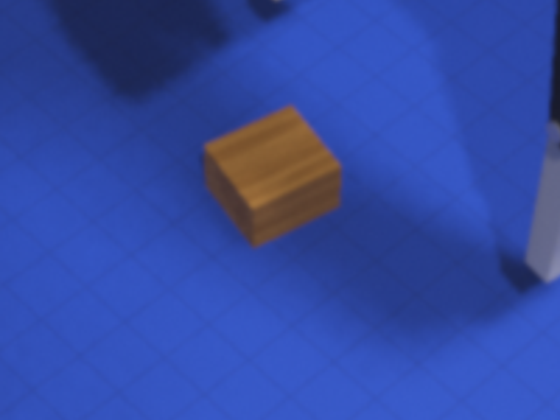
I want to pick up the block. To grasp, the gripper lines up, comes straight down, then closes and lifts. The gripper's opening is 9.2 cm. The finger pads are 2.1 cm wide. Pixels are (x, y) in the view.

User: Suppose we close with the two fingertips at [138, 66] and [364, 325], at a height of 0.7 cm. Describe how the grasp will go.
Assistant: It's held firmly, and lifts cleanly.
